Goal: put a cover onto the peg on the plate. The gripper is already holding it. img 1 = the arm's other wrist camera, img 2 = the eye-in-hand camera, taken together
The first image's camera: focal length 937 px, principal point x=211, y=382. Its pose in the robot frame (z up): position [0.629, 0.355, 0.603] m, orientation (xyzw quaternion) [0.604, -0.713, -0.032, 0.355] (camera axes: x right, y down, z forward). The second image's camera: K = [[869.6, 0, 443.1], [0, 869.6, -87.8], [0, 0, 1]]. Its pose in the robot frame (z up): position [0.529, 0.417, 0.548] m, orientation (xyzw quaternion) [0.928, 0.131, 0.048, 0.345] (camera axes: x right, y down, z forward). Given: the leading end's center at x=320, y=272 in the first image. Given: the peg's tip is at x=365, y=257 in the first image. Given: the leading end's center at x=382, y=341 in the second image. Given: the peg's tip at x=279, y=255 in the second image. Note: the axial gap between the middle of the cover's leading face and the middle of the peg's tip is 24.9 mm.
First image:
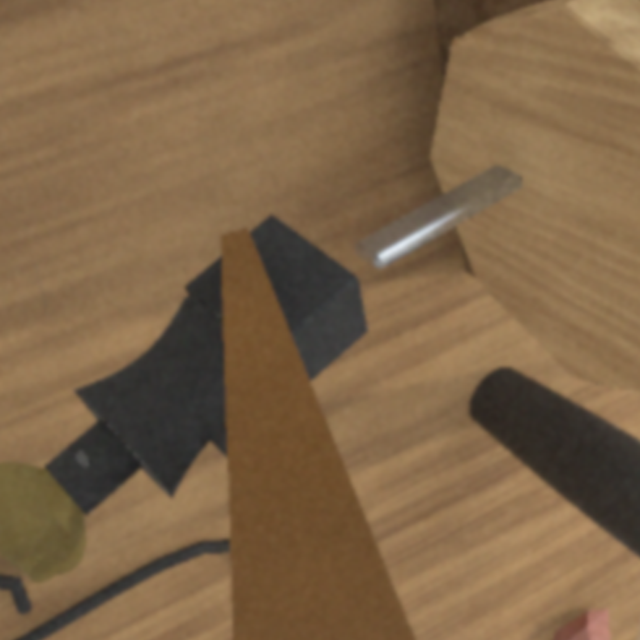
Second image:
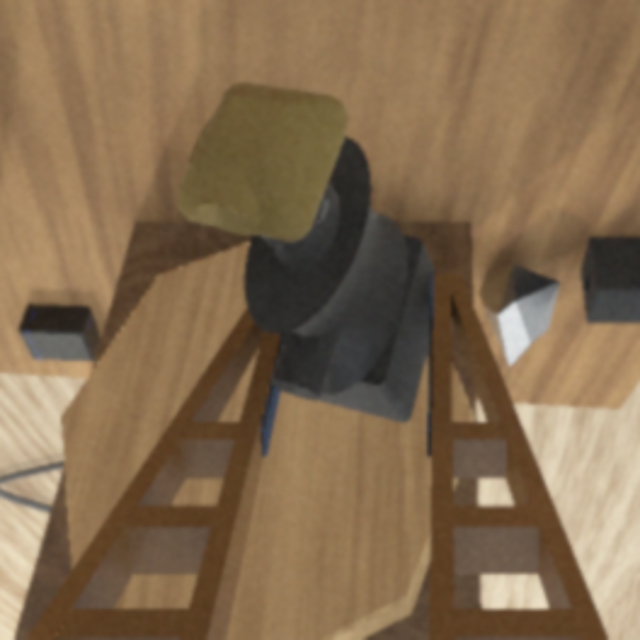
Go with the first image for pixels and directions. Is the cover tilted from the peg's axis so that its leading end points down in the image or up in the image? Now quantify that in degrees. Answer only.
10.5° up
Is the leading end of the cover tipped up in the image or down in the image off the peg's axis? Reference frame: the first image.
Up
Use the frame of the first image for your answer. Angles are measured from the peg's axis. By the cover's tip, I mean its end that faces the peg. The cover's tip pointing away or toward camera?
toward
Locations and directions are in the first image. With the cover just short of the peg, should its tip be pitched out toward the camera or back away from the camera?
Back away from the camera
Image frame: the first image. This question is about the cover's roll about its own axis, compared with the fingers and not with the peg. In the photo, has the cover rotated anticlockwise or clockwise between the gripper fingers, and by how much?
It has rotated 15.0° clockwise between the fingers.
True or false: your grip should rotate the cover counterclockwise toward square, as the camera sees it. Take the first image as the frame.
True
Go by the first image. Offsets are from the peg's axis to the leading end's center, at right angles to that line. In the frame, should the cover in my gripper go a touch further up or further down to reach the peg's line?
down
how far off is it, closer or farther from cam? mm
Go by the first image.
closer, 37 mm
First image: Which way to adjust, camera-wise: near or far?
Far.
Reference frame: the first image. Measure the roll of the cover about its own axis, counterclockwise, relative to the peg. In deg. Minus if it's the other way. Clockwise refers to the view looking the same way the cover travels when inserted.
-15.4
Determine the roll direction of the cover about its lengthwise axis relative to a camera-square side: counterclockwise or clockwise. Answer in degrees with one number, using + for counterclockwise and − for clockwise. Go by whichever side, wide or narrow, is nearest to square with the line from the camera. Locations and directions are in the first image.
+33.1
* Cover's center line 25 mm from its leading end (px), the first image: x=207, y=368
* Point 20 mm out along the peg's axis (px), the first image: x=286, y=302
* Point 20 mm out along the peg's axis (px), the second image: x=266, y=202
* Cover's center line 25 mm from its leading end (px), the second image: x=344, y=282
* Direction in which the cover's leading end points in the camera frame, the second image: [0.16, 0.69, 0.71]
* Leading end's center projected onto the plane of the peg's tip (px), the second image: x=388, y=401
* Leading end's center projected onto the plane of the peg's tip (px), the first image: x=438, y=205
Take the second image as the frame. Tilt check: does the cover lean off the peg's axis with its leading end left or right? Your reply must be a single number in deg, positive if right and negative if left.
+10.4
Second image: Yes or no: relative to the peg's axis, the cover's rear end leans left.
Yes
